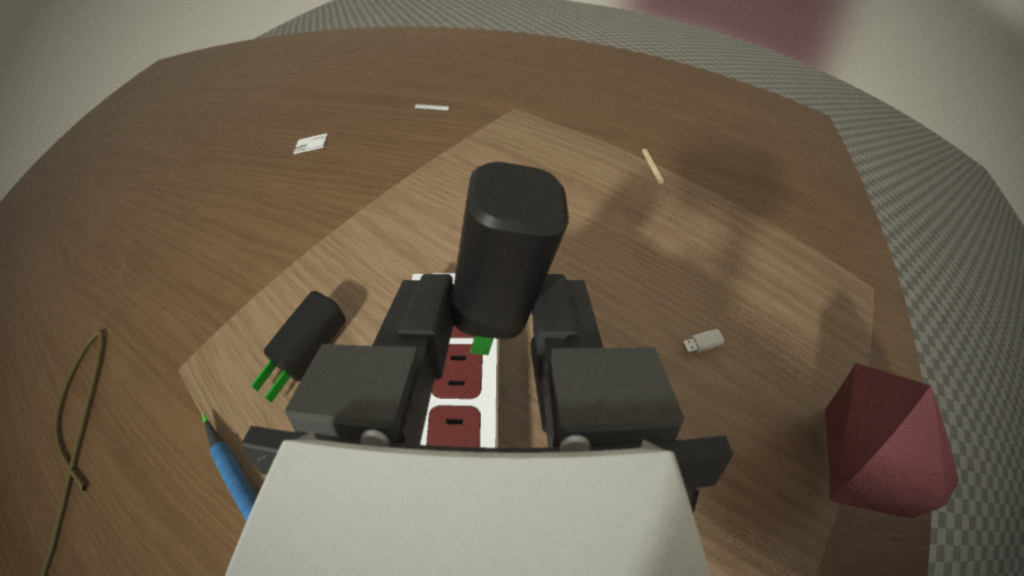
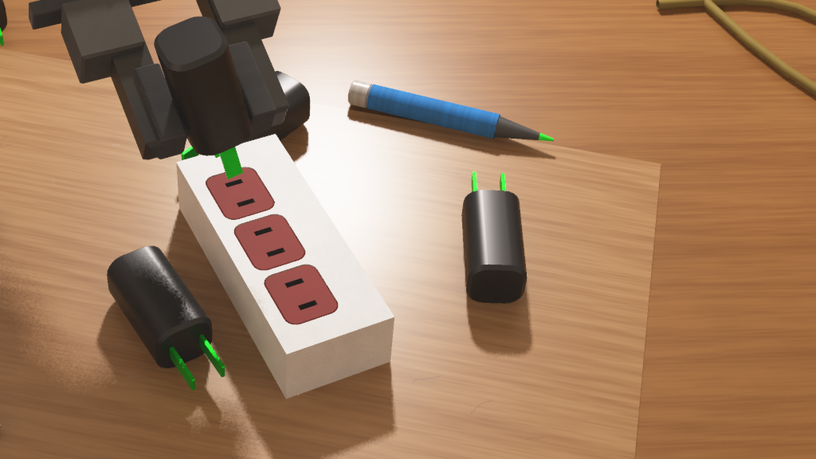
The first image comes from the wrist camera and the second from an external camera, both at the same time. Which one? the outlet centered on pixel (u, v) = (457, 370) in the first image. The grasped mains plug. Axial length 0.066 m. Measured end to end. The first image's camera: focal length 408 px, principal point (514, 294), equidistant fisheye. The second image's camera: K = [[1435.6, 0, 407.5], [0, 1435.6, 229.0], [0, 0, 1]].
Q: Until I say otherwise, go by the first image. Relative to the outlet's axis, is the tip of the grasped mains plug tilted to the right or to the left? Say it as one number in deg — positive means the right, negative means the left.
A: -11
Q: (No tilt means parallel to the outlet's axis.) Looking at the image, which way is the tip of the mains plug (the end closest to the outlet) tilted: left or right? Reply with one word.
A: left
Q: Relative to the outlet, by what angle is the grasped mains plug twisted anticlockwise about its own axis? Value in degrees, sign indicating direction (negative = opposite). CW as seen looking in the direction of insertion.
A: -1
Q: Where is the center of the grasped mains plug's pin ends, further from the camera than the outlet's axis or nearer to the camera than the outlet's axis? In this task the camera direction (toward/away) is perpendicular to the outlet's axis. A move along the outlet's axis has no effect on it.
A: Nearer
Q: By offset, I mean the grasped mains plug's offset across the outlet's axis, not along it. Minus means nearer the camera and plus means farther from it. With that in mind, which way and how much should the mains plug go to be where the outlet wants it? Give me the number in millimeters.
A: +10 mm
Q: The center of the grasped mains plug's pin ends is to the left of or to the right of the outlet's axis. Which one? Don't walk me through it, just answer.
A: Right
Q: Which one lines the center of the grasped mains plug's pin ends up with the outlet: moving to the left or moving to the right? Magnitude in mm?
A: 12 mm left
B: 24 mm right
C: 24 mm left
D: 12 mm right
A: A
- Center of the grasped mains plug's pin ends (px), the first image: (480, 337)
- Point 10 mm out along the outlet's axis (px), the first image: (454, 360)
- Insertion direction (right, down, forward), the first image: [0.00, 0.60, 0.80]
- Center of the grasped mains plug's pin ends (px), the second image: (229, 164)
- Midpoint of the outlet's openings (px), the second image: (269, 241)
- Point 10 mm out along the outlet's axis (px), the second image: (269, 224)
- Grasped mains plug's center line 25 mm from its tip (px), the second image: (214, 120)
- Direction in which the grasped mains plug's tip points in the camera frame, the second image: [0.11, 0.62, 0.77]
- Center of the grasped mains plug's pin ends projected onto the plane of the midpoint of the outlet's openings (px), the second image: (231, 239)
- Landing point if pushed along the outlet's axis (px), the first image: (487, 385)
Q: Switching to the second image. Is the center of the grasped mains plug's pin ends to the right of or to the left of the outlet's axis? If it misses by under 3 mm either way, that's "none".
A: Left
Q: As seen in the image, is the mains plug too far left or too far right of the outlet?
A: Too far left
